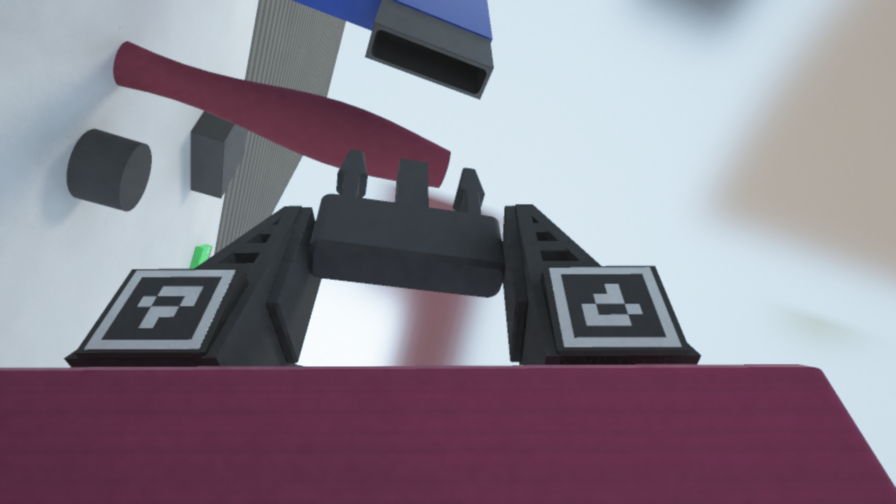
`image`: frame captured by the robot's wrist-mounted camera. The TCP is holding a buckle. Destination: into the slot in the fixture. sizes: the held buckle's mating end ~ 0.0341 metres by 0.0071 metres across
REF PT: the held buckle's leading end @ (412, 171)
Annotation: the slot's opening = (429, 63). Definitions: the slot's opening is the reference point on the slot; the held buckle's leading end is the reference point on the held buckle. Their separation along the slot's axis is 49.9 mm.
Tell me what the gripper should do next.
Tilt the buckle's tail end 3° to the left, pivoting on its leading end. Twist it 9° clockwise, as seen from its tail end. Move the buckle 0.14 cm to the right and 0.75 cm toward the viewer. Then slide it straight in.
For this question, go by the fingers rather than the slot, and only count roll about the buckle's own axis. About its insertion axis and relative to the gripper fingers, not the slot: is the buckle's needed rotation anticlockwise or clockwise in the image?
anticlockwise
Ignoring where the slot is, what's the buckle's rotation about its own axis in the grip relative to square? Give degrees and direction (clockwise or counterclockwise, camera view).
13° clockwise
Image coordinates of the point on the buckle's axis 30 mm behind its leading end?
(409, 252)
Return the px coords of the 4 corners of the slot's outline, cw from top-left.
(377, 27), (488, 70), (477, 95), (369, 55)
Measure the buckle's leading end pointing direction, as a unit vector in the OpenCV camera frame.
[-0.04, -0.67, 0.74]
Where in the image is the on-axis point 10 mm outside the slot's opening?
(428, 76)
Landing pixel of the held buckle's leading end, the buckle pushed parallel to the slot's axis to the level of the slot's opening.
(422, 86)
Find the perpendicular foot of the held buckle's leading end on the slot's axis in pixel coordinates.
(421, 145)
